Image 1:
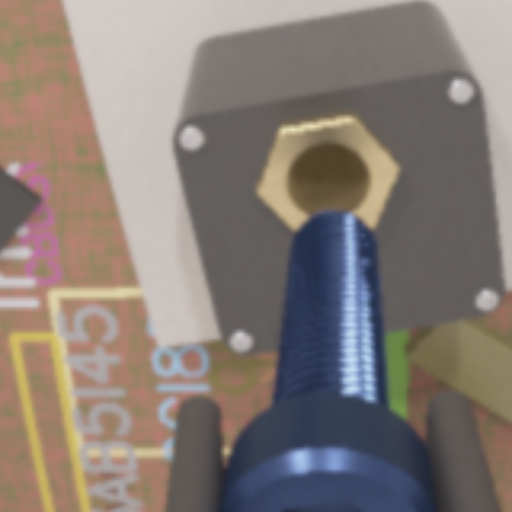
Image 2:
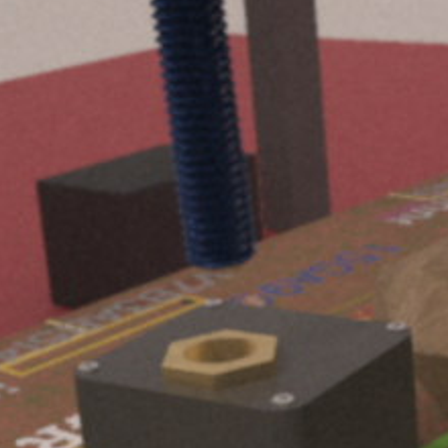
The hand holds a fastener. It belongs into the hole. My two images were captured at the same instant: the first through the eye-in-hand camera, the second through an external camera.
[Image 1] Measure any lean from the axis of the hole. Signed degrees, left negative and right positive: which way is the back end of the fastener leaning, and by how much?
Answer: -2.5°
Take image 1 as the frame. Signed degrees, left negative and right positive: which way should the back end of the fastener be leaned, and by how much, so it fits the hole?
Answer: +2.5°
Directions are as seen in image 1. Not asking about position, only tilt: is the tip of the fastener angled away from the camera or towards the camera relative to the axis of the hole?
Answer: away
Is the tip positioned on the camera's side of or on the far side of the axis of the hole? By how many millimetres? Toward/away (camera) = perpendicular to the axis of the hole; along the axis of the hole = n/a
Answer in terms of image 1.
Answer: far side, 4 mm
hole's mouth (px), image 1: (328, 181)
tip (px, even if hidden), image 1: (334, 248)
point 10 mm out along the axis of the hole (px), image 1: (330, 199)
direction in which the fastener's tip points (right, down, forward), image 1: [0.05, -0.28, 0.96]
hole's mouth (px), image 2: (220, 350)
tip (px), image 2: (222, 256)
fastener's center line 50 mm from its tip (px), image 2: (198, 82)
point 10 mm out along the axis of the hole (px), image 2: (216, 316)
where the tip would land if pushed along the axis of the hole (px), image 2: (230, 345)
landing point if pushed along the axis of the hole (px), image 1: (329, 197)
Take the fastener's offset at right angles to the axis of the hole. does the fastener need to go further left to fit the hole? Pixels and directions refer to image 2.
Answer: yes
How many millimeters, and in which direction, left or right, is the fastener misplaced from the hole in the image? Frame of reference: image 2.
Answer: 3 mm, right
